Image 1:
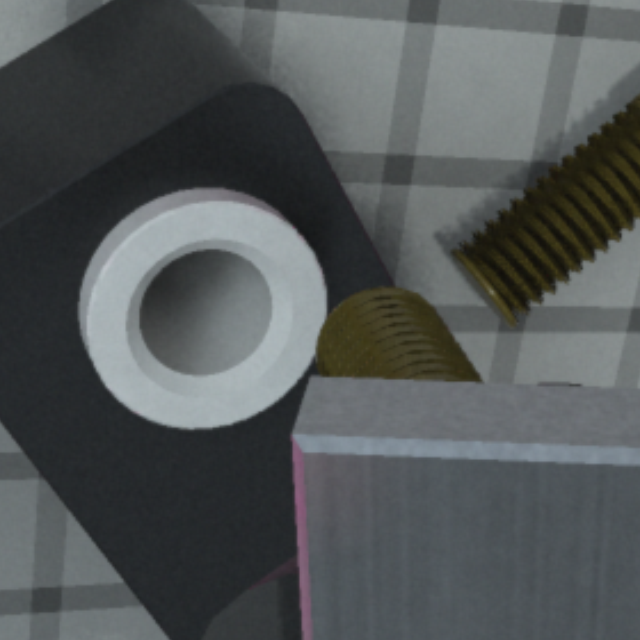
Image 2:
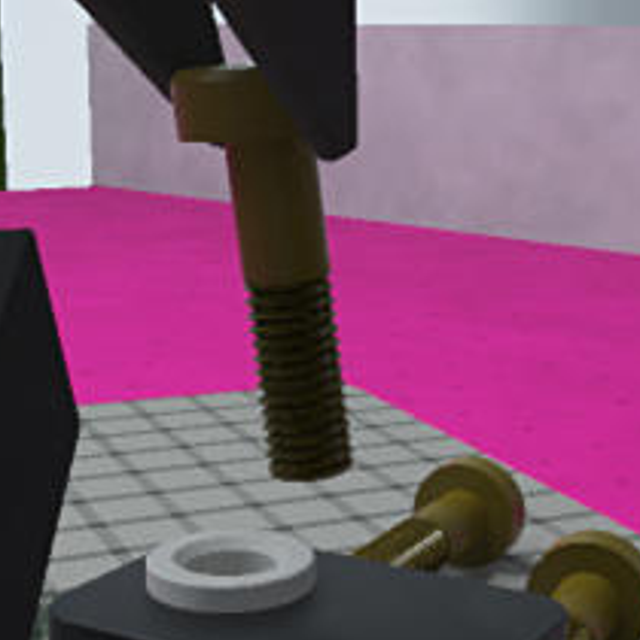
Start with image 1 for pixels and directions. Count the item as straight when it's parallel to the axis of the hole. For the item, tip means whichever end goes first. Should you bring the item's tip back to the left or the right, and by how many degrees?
The left, 7.1°

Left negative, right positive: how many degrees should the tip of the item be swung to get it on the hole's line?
-7.1°

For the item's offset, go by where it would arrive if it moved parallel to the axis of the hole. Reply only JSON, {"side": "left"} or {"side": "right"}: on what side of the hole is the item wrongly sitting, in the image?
{"side": "right"}
